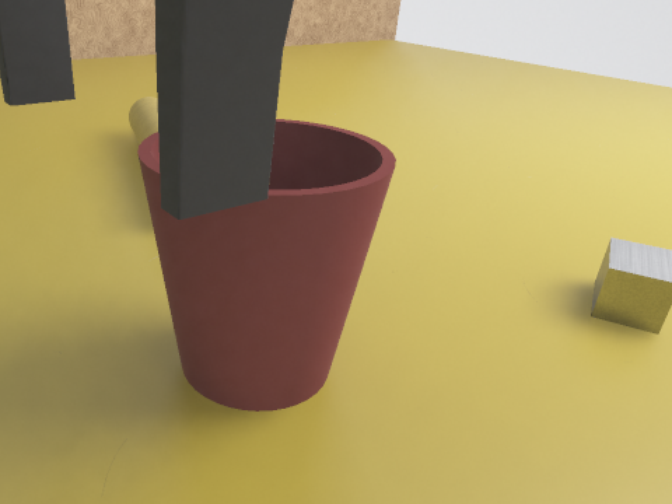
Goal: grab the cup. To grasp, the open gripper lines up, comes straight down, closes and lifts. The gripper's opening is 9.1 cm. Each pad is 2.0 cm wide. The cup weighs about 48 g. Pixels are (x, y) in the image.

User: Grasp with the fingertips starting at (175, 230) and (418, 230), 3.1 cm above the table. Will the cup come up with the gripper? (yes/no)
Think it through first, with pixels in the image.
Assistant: Way in: clear.
The fingers overlap it by 4.2 cm from their tips.
They only catch its edge, so the first finger pushes it aside.
Answer: no
